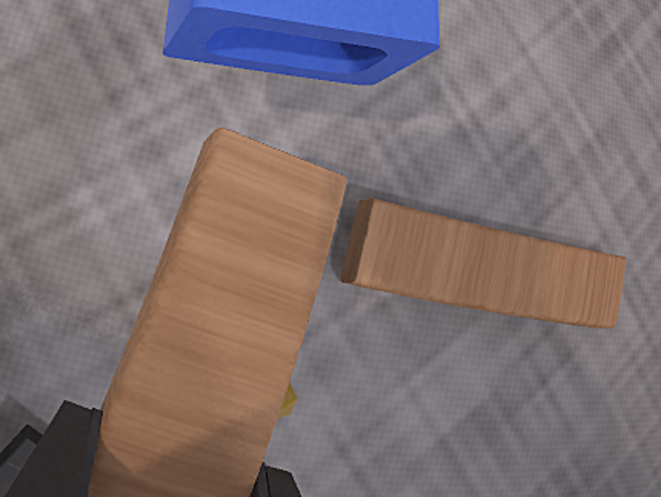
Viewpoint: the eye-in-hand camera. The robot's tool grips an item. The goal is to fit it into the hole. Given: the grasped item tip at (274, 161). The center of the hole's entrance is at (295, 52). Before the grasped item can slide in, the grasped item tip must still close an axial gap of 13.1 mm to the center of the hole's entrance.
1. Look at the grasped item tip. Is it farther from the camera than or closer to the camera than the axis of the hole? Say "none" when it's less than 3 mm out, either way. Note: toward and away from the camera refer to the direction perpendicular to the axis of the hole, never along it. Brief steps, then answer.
Leading end at (274, 161), hole at (295, 52)
Gap along the axis ≈ 13.1 mm
Pushed straight in, it lands at (282, 63)
Its miss has a component of 11.5 px farther from the camera
Scale that way ≈ 2.32 px/mm
Offset = 11.5 / 2.32 = 5.0 mm
Answer: Farther

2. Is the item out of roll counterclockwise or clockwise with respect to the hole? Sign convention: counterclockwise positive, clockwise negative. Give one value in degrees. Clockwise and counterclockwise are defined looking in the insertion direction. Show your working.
Across its leading end, its midline runs from (209, 134) to (337, 186)
Matched to the hole, that would run from (209, 135) to (338, 186)
So it's rolled about 1° clockwise
Answer: -1

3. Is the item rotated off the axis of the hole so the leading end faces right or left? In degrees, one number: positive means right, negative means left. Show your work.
Leading end at (274, 161)
30 mm back along its center line: (198, 389)
If it were straight, that would be at (250, 396)
The difference has a component of 50.1 px left
At about 8.6 px/mm, that's 50.1 / 8.6 = 5.8 mm
Its tail end leans asin(5.8 / 30) = 11° that way, so its leading end points right
Answer: 11

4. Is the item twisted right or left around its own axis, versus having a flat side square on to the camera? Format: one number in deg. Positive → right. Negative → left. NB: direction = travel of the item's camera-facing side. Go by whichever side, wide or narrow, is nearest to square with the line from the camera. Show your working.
Across its leading end, its midline runs from (209, 134) to (337, 186)
Square to the camera, that would run from (206, 141) to (343, 180)
So it's rolled about 15° right
Answer: 15

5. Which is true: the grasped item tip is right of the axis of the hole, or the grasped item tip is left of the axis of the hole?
Left

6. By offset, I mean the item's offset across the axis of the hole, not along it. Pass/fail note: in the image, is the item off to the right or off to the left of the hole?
Off to the left

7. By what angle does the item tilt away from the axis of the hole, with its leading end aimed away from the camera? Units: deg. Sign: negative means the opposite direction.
14

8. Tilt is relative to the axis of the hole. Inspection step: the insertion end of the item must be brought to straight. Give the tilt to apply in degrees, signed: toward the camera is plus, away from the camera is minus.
14°
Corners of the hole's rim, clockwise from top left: (221, 23), (397, 50), (356, 75), (198, 52)
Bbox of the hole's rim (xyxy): [198, 23, 397, 75]
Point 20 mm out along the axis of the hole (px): (284, 213)
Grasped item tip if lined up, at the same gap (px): (288, 156)
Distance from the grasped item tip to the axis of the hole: 5.2 mm
